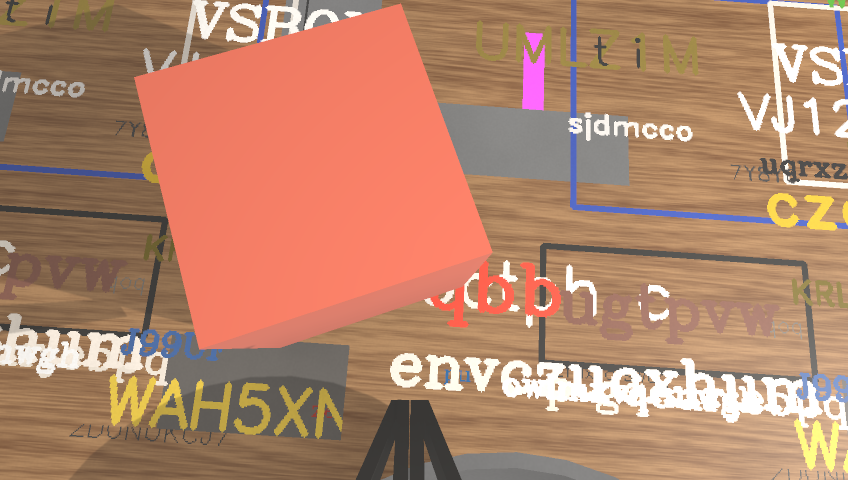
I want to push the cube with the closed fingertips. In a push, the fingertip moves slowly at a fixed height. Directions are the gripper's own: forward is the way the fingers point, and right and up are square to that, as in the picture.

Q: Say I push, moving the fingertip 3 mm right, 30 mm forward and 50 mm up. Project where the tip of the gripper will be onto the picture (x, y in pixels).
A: [424, 144]

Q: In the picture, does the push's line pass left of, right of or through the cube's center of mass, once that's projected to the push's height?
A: Right of it

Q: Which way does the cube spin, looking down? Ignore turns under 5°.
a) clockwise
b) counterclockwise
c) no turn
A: b
